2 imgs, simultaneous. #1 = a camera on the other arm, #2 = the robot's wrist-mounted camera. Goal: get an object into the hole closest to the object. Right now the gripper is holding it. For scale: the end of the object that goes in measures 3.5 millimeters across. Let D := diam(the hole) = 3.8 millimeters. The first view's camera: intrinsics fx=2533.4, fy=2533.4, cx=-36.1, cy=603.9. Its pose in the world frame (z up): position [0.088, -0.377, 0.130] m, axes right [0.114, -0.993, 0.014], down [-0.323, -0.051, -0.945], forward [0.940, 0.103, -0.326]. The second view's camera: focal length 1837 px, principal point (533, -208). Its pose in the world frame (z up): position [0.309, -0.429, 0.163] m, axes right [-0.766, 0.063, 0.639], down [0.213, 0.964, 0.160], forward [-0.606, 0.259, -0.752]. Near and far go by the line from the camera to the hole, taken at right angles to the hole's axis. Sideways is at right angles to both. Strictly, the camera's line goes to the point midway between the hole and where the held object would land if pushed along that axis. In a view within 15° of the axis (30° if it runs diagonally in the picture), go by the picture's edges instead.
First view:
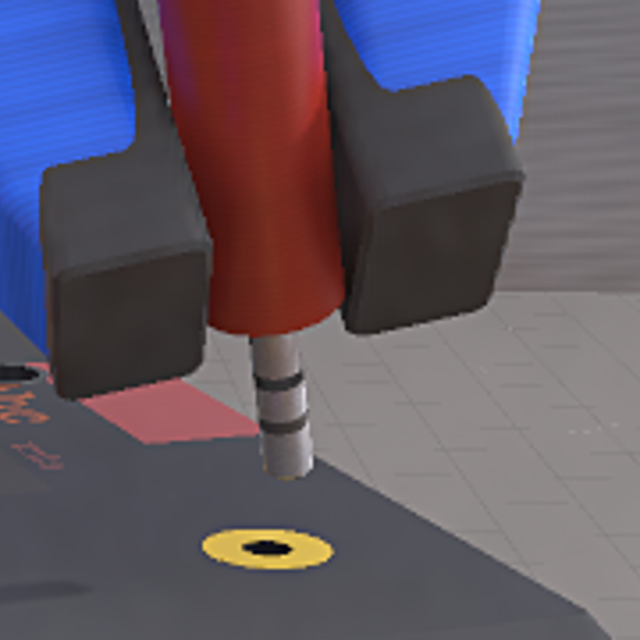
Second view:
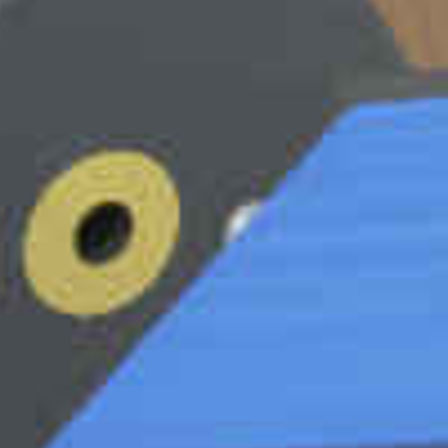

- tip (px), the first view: (288, 471)
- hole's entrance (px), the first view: (267, 548)
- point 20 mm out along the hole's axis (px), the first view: (281, 285)
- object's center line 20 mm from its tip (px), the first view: (261, 222)
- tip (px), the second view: (239, 229)
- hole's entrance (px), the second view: (103, 233)
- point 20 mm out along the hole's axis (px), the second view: (293, 372)
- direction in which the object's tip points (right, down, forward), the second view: [-0.83, -0.23, 0.51]
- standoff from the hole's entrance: 7.4 mm
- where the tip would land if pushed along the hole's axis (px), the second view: (173, 186)
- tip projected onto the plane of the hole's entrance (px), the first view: (283, 569)
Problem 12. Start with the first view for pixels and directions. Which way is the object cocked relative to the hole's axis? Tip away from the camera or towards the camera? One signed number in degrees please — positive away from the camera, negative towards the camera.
16.4
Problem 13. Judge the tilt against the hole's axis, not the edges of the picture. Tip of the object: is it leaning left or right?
Right.
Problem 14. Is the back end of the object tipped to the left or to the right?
left
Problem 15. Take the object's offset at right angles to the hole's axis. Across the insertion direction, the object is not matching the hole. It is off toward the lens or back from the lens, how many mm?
Toward the lens, 4.7 mm.
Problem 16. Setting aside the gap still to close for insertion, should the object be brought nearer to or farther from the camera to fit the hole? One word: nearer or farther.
farther
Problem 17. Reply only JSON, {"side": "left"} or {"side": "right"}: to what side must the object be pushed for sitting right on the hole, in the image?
{"side": "left"}
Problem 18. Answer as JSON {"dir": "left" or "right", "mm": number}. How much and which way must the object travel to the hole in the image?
{"dir": "left", "mm": 1.3}
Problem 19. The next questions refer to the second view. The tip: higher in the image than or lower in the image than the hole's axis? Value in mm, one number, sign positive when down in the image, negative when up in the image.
-4.3
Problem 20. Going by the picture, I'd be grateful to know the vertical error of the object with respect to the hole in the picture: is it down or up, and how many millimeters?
Up, 4.3 mm
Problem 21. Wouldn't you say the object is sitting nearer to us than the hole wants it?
No
